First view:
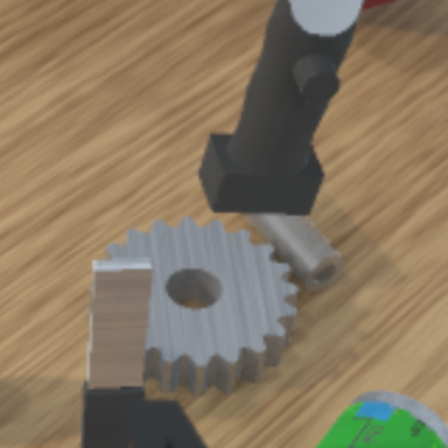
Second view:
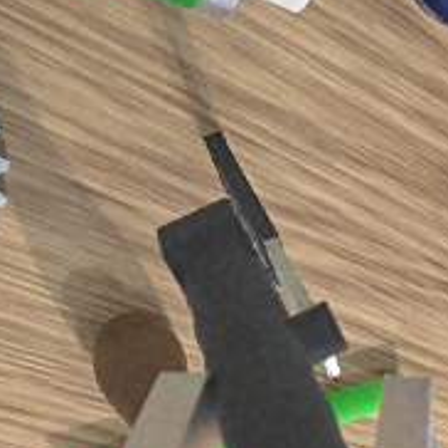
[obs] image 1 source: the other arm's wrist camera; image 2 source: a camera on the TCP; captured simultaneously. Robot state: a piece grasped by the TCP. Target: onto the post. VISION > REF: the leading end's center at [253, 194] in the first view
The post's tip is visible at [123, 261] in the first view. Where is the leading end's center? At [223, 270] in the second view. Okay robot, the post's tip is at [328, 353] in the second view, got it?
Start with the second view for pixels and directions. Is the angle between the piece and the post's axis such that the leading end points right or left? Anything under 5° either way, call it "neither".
neither
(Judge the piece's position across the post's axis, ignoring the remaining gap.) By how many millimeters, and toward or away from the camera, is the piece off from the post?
24.8 mm toward the camera.
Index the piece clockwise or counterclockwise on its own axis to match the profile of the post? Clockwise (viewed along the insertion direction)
Clockwise
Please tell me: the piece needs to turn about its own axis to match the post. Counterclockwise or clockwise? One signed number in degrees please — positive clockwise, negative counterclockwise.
+4
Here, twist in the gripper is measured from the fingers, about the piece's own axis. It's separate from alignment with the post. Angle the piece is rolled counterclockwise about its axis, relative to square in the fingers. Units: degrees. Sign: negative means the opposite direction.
+20
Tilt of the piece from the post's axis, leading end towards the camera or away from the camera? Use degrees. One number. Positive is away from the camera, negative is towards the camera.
+9
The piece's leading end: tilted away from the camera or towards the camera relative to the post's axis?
Away
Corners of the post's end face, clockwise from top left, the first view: [97, 260], [148, 257], [149, 263], [97, 265]
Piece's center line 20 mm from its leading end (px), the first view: [285, 101]
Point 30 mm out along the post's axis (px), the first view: [133, 125]
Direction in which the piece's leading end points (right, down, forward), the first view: [-0.19, 0.64, 0.74]
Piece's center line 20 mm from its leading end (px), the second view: [243, 327]
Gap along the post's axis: 4.9 mm
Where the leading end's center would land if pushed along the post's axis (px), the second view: [215, 254]
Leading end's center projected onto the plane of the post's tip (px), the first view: [250, 215]
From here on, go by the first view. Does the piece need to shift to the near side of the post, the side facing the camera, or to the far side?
near
